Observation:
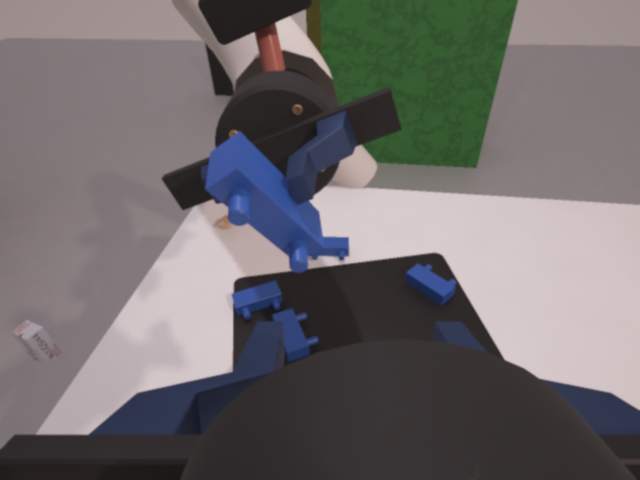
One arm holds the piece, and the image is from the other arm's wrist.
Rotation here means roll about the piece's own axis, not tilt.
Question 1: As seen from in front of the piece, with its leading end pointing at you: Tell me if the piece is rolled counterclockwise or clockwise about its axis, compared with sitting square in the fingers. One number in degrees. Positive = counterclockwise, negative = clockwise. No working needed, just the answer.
14

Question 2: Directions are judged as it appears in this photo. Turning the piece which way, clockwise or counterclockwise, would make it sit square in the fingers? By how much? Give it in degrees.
clockwise, 14°
